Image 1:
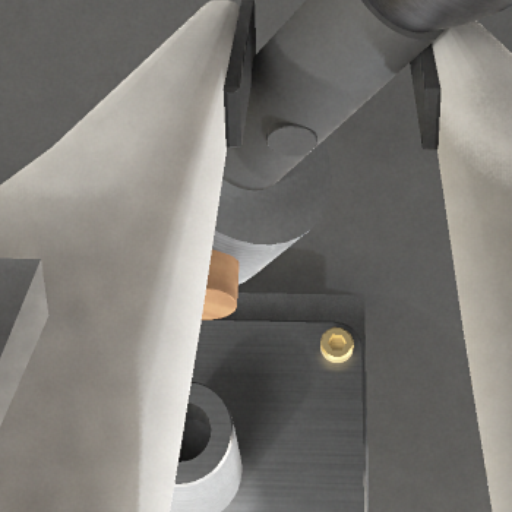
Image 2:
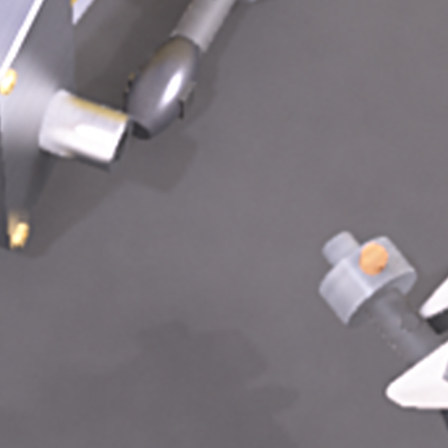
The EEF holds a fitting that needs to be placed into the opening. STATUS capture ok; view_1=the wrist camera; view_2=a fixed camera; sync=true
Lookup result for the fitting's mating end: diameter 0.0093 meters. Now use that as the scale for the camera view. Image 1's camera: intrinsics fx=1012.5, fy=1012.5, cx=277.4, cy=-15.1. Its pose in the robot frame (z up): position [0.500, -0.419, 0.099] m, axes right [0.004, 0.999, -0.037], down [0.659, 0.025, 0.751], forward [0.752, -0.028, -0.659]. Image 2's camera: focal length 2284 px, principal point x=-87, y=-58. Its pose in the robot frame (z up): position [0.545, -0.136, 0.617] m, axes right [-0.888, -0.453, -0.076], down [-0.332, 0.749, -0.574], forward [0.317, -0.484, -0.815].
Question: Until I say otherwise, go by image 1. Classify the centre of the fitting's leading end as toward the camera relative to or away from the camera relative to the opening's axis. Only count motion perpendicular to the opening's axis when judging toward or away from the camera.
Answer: away
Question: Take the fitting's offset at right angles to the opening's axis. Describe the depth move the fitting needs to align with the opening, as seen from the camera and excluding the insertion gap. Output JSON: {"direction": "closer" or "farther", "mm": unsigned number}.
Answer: {"direction": "closer", "mm": 2.4}
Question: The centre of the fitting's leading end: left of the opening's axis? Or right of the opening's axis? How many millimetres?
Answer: right, 5.3 mm
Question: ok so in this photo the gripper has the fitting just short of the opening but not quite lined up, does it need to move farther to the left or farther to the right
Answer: farther to the left
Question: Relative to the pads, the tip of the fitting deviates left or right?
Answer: left
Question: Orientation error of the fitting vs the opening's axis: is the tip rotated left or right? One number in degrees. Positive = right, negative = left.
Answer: -32
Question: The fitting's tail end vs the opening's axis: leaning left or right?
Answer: right
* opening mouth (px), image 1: x=182, y=431
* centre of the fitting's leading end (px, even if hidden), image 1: x=160, y=224
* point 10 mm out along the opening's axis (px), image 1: x=175, y=411
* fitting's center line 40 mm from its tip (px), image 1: x=336, y=51
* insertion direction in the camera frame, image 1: [0.04, 0.66, 0.75]
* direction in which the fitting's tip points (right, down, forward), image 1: [-0.51, 0.59, 0.63]
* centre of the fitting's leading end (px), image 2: x=335, y=242
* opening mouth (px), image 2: x=122, y=144
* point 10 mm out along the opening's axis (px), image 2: x=154, y=156
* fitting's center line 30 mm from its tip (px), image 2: x=403, y=326
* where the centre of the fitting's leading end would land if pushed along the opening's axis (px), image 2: x=116, y=163
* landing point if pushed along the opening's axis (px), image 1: x=208, y=407
